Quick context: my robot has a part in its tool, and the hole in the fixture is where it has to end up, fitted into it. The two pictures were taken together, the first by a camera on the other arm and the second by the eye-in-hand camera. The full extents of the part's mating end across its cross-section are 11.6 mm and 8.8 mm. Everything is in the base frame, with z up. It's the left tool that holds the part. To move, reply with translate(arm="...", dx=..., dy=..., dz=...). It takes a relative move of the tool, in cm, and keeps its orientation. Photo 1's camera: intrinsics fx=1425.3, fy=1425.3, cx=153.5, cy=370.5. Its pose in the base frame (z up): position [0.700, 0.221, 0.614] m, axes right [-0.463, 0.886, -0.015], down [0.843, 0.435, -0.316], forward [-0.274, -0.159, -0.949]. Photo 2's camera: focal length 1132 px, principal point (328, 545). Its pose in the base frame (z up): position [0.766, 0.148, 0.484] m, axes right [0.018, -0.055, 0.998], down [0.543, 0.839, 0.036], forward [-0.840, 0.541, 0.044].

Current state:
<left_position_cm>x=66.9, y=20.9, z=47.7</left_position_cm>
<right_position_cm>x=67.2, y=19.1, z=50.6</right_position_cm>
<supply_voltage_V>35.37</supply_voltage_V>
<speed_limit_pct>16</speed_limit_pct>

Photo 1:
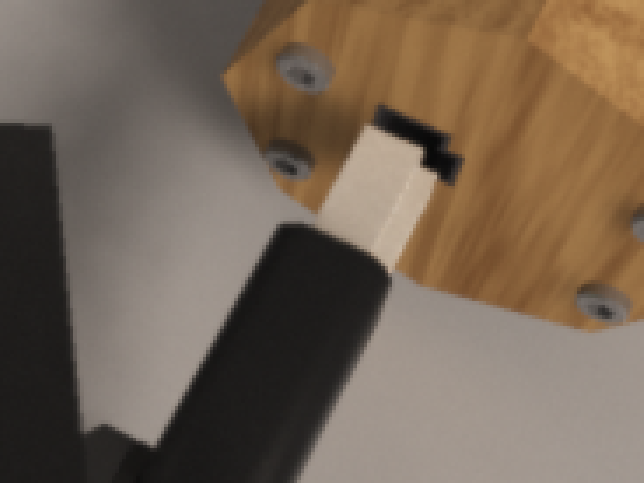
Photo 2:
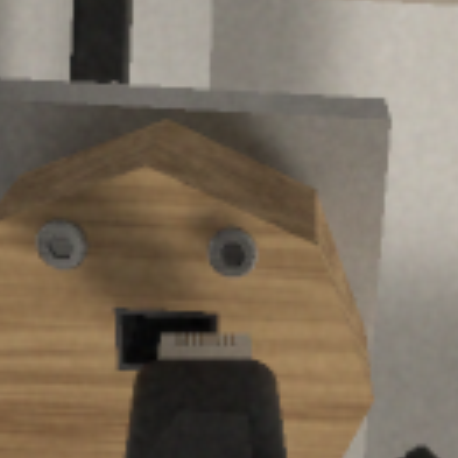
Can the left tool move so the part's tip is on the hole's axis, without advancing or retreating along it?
translate(arm="left", dx=0.0, dy=0.0, dz=-0.6)
